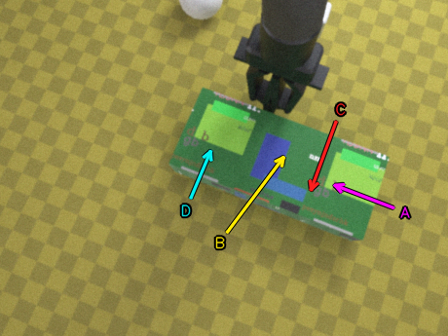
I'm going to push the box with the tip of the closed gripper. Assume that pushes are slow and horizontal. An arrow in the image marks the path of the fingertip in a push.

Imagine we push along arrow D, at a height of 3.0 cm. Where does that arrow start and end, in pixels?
From (190, 197) to (210, 151)

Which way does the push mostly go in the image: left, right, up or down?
up

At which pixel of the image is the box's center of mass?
(277, 164)

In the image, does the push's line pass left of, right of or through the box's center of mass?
Left of it

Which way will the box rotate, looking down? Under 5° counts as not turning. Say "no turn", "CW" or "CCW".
CW
